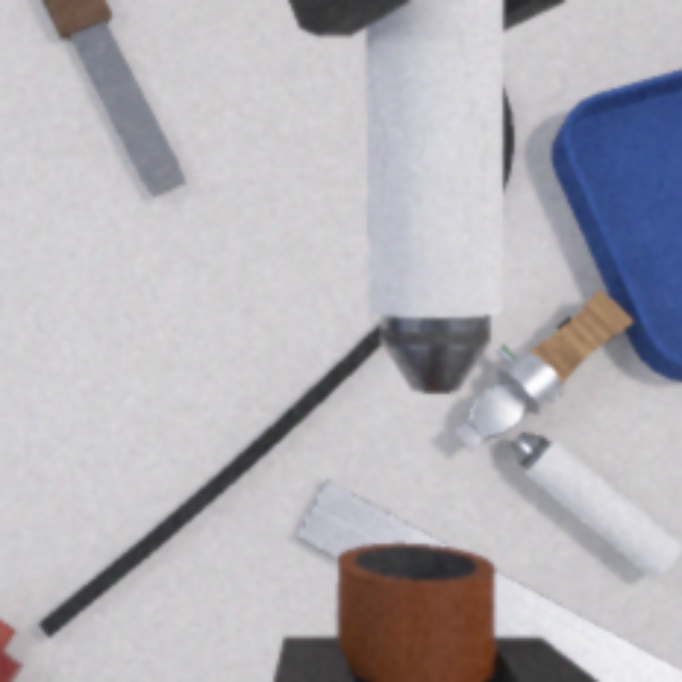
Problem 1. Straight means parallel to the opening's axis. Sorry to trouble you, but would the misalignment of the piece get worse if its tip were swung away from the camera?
Yes
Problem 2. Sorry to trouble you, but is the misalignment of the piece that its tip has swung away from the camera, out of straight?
Yes
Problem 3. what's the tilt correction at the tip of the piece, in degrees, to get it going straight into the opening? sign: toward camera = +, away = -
+4°
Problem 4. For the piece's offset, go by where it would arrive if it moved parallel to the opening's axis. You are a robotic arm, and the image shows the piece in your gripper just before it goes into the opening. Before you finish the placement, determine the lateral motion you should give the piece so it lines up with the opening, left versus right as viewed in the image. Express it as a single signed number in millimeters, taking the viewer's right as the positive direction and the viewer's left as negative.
-1.8 mm
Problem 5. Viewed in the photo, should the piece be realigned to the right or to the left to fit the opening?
Left
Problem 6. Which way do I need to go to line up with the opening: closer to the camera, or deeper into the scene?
Closer to the camera.
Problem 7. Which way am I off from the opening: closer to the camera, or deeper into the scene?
Deeper into the scene.
